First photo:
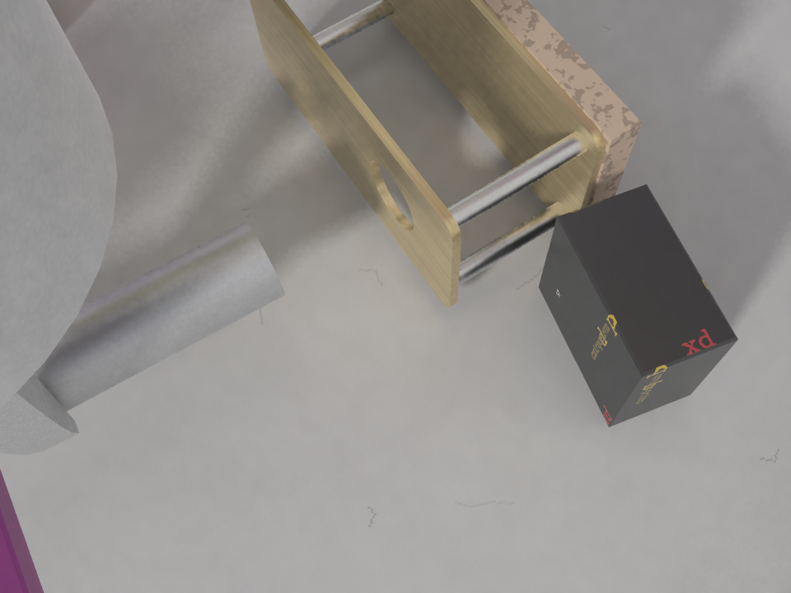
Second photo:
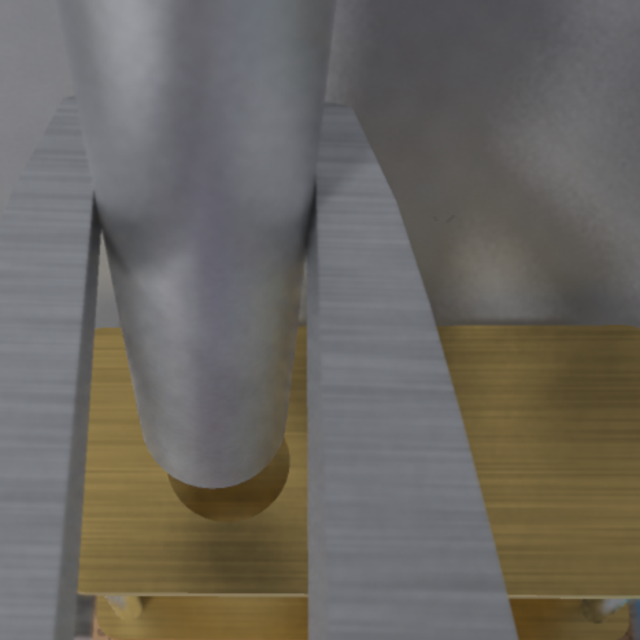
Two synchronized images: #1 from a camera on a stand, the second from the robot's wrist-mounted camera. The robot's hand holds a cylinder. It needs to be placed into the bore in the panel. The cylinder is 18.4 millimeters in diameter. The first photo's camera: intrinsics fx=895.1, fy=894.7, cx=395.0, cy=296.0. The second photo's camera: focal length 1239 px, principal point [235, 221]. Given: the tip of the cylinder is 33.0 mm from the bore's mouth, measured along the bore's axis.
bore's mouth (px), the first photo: [391, 196]
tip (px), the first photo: [265, 258]
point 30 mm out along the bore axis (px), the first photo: [280, 260]
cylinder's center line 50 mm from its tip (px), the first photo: [54, 368]
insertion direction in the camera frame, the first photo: [0.84, -0.51, 0.19]
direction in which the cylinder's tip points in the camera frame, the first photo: [0.86, -0.47, 0.17]
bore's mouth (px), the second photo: [228, 460]
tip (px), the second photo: [213, 416]
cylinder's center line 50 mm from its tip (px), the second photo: [206, 231]
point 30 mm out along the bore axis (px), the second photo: [216, 390]
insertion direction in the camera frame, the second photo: [0.05, 0.47, 0.88]
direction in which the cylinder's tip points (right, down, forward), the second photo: [0.00, 0.47, 0.88]
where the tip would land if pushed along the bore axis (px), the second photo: [227, 490]
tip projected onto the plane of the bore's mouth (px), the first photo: [391, 185]

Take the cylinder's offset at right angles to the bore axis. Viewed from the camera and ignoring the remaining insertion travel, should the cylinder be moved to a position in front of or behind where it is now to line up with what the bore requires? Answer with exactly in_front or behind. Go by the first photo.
behind

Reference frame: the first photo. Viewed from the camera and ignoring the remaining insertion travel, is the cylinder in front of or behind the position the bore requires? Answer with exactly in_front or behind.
in_front

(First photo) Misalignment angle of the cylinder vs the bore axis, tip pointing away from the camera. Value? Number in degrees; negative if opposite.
-1

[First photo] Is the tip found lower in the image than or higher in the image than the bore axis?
higher

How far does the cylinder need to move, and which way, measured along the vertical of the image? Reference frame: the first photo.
2 mm toward the bottom

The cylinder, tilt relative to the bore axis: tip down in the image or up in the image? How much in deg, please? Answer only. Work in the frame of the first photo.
down, 2°
